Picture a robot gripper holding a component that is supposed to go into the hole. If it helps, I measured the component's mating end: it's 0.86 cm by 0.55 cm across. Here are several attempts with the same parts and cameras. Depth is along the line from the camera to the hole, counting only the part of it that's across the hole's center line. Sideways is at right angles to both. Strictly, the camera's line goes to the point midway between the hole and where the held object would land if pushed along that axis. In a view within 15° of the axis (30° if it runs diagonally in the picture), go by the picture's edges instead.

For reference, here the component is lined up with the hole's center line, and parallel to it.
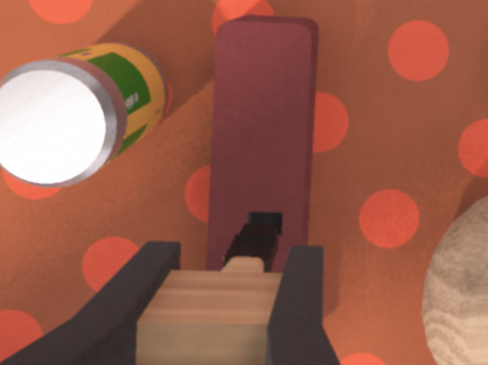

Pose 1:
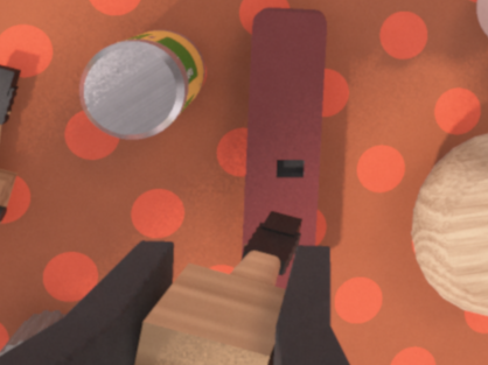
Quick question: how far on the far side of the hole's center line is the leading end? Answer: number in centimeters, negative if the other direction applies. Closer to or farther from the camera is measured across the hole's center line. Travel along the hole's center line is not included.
-0.3
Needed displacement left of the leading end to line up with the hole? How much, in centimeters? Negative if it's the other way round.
0.0
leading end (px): (285, 223)
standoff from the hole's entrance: 5.7 cm

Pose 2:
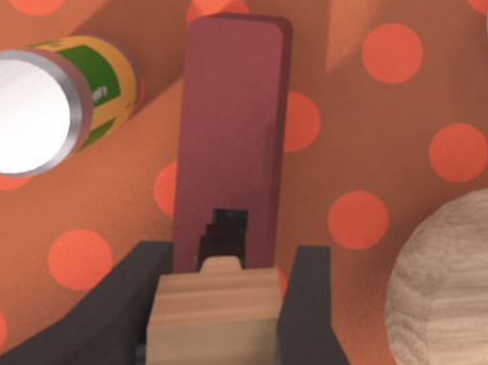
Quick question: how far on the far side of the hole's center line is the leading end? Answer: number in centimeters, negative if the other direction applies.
0.0
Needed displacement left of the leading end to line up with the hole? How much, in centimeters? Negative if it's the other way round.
0.0
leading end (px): (223, 232)
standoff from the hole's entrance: 0.8 cm

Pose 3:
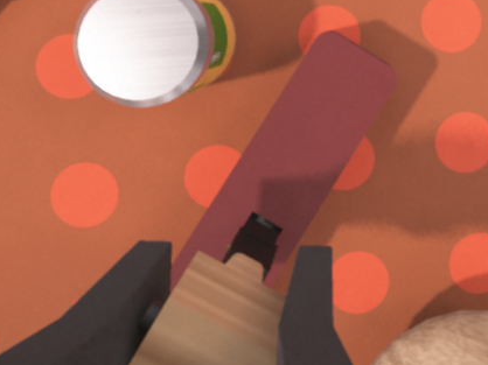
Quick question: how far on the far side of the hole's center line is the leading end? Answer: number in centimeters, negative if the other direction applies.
0.0
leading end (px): (260, 233)
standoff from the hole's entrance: 0.3 cm
